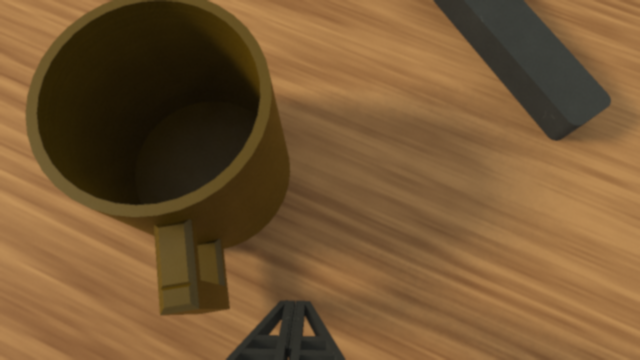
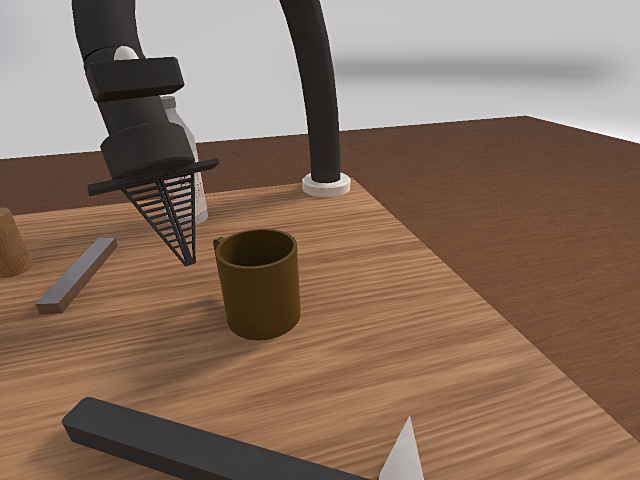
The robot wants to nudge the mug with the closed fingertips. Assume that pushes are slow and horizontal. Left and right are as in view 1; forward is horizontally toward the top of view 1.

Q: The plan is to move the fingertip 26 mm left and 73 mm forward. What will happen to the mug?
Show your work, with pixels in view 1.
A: The push goes from [295, 306] to [229, 108].
In view 1, it goes mostly up.
The center of mass is at [192, 160]. Projected to the push's height, it's at [180, 148].
The push's line passes right of the center of mass.
Pushing up, right of the center of mass, turns it counterclockwise.
Answer: It slides, and turns counterclockwise by about 30° (seen from above).

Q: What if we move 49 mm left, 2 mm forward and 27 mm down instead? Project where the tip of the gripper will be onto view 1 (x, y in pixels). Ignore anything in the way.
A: [176, 302]

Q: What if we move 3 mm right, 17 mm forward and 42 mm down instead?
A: [307, 267]

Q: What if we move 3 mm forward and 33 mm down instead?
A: [300, 300]

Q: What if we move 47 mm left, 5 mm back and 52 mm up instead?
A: [79, 327]

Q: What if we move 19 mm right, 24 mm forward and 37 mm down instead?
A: [345, 249]

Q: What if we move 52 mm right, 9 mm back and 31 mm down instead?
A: [431, 331]

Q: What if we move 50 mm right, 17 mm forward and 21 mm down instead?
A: [426, 263]
